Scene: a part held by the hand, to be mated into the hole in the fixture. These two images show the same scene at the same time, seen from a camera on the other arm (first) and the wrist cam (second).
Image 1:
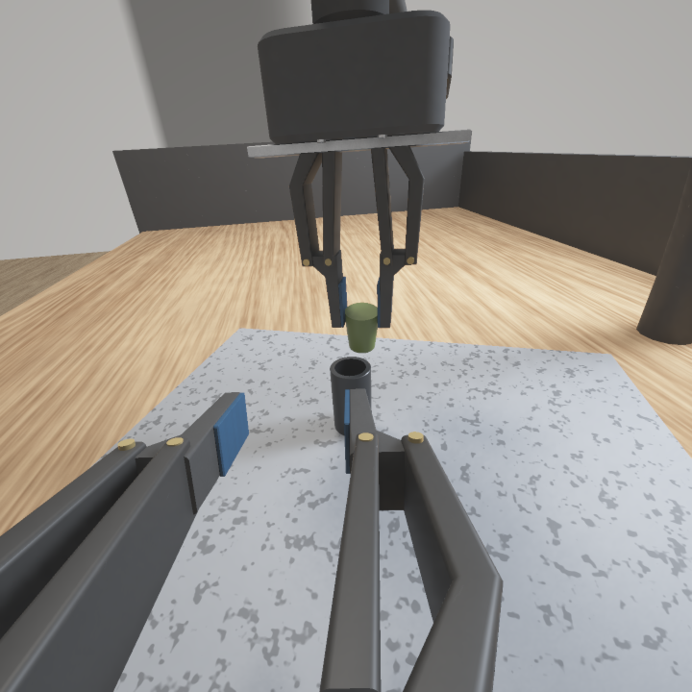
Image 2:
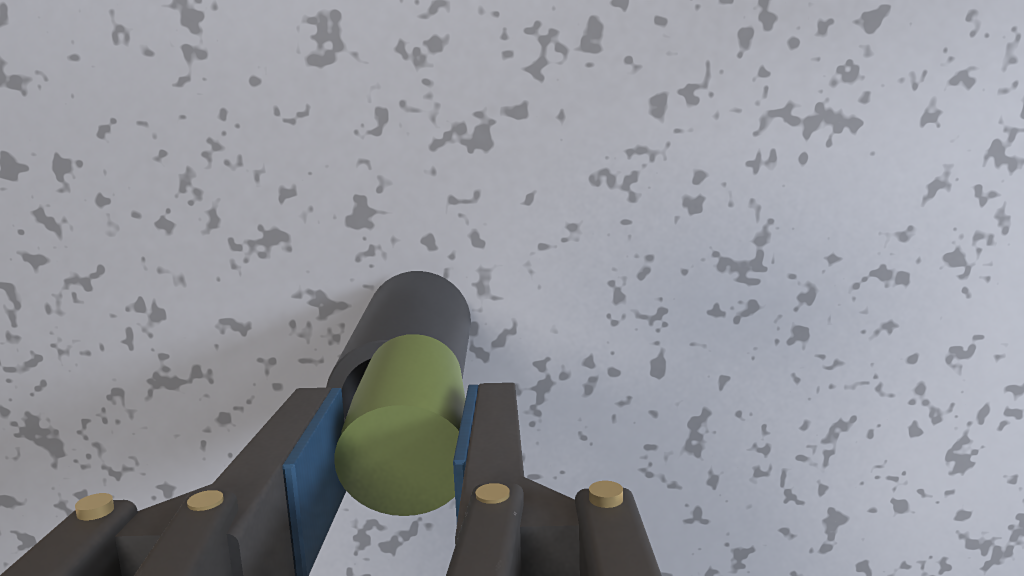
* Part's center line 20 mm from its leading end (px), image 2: (407, 427)
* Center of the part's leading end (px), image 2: (414, 375)
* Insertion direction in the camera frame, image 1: [0.05, 0.86, 0.50]
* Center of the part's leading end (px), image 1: (362, 345)
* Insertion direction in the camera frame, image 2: [-0.01, -0.30, 0.95]
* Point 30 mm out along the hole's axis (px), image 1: (348, 332)
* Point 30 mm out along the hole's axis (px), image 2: (369, 466)
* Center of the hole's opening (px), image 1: (350, 367)
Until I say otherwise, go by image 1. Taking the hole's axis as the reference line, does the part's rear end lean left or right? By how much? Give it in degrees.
1° right
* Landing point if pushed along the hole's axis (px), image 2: (421, 353)
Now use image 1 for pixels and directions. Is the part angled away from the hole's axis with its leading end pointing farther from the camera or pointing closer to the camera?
Farther
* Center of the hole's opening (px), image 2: (391, 402)
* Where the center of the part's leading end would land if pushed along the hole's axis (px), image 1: (362, 358)
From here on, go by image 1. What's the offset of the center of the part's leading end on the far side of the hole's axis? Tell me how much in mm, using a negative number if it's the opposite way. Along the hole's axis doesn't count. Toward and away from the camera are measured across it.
11.0
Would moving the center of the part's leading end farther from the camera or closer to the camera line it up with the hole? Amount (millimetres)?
11.0 mm closer
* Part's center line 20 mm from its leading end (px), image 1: (361, 324)
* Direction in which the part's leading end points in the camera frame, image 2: [-0.05, -0.41, 0.91]
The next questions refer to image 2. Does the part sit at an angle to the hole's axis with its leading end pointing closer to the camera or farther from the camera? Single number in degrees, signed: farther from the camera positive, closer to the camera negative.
-6
